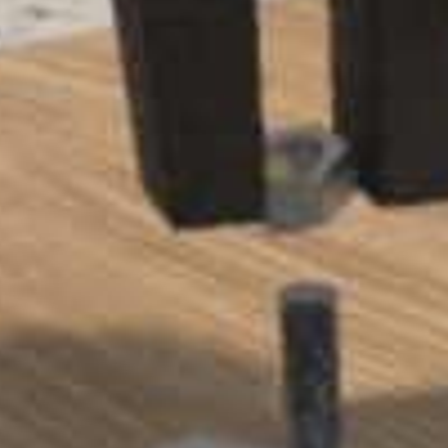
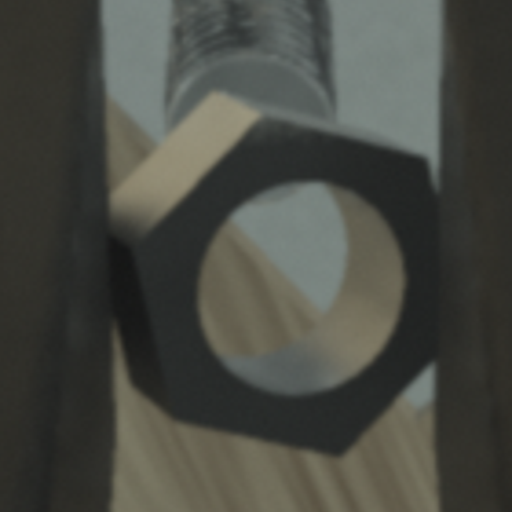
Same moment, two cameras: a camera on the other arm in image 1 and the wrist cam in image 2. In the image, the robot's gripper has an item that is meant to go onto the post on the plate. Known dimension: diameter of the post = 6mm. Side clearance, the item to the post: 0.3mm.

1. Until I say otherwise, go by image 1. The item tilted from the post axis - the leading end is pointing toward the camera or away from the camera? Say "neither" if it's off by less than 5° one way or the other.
Away

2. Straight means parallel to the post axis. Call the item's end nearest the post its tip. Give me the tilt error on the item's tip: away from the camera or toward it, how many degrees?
Away from the camera, 21°

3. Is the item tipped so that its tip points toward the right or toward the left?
Its tip points toward the right.

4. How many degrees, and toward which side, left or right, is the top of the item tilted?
14 degrees, left
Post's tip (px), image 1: (307, 290)
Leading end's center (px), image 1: (304, 200)
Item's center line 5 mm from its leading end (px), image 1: (289, 159)
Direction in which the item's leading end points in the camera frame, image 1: [0.31, 0.69, 0.66]
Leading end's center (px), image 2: (249, 256)
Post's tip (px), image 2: (250, 131)
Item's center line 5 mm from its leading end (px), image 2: (300, 288)
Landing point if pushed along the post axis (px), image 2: (250, 131)
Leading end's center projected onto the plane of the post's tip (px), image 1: (307, 290)

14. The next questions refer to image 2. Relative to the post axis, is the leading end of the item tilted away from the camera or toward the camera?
Away
